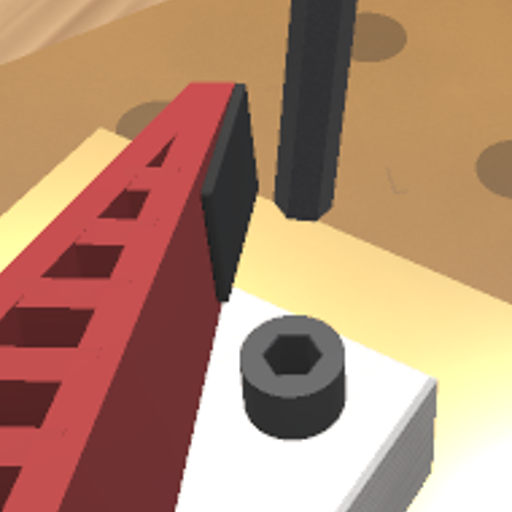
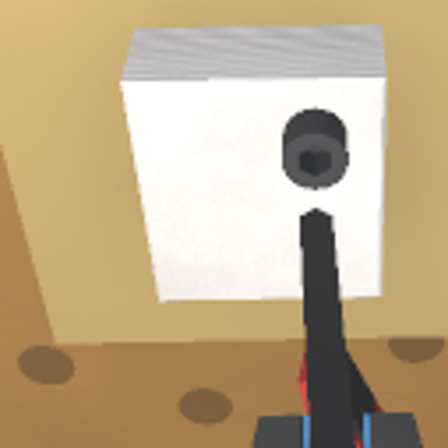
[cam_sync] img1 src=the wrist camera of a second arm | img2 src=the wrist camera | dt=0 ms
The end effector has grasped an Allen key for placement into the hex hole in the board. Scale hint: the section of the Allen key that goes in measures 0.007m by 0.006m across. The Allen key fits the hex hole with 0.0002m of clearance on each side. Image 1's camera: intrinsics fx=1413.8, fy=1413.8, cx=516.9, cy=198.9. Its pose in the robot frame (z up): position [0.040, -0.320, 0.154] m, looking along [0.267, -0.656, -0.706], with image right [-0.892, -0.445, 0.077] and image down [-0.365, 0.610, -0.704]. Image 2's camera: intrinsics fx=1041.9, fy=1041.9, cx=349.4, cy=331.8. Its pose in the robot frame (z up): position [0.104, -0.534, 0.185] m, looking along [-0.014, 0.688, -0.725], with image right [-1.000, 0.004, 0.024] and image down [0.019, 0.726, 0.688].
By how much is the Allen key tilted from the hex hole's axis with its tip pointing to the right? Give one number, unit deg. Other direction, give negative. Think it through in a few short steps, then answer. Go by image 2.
Tip at [316, 223]
50 mm back along its center line: [328, 394]
If it were straight, that would be at [316, 430]
The difference has a component of 12.2 px to the right
At about 6.88 px/mm, that's 12.2 / 6.88 = 1.8 mm
Its rear end leans asin(1.8 / 50) = 2° that way, so its tip points to the left
So: -2

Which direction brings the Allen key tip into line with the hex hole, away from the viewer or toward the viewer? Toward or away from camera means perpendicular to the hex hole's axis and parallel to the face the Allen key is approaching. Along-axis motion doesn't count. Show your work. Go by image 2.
Image 2: tip at [316, 223], hex hole at [315, 162]
Image 1: tip at [302, 206], hex hole at [292, 354]
Let g be the gap along the axis, d the offset away from image 2's camera, and s the offset to the right in image 2
s ≈ 0.2 mm
In image 2 it looks 11.0 mm out along the axis: 0.56 g + 0.83 d = 11.0
In image 1 it looks 17.3 mm out along the axis: 0.62 g - 0.62 d - 0.47 s = 17.3
Solving: g = 24.7 mm, d = -3.4 mm
So: away

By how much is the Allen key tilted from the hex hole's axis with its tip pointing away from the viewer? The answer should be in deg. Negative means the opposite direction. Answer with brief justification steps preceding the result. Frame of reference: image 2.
If it were straight, the Allen key would be seen about 37° from end-on
It's seen about 29° from end-on
Its rear end leans 37 - 29 = 8° toward the viewer, so its tip points away from the viewer
So: 8

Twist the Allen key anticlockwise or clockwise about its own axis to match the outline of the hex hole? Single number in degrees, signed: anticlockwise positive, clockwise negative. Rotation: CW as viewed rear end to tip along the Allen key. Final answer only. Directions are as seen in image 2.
0
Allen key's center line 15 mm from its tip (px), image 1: [313, 103]
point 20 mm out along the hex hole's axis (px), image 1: [286, 249]
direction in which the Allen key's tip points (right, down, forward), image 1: [-0.17, 0.77, 0.62]
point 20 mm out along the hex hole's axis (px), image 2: [315, 222]
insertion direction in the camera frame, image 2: [-0.02, -0.69, 0.73]
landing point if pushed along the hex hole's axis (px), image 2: [316, 147]
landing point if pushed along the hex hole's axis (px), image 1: [308, 338]
